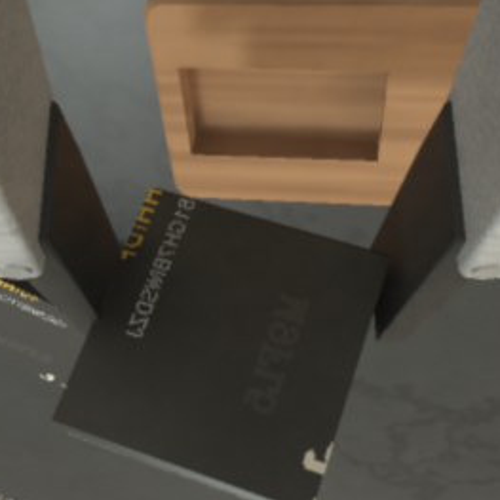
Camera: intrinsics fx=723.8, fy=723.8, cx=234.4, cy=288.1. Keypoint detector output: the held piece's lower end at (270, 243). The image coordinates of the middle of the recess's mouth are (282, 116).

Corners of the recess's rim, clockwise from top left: (177, 67), (388, 71), (378, 161), (191, 154)
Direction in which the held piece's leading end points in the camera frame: [0.33, -0.90, 0.27]
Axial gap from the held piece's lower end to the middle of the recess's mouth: 45.6 mm
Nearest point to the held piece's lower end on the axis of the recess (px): (262, 256)
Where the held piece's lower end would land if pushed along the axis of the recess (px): (289, 102)
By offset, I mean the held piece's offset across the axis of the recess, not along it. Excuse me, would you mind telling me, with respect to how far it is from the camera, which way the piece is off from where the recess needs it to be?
Too near the camera
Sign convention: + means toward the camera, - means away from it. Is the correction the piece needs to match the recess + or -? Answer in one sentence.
The correction is -.
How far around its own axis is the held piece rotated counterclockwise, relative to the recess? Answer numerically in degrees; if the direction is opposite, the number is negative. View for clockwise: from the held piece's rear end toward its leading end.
-3
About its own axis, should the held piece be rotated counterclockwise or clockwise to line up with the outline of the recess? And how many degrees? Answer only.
3° counterclockwise
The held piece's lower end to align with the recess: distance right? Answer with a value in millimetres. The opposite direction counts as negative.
-1.3
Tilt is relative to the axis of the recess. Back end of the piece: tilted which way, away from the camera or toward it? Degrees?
Away from the camera, 20°
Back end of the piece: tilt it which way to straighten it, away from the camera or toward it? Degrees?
Toward the camera, 20°
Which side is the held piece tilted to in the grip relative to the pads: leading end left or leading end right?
Right
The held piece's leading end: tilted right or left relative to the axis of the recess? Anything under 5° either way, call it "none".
Right
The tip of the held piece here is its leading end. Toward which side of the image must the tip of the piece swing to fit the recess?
Left
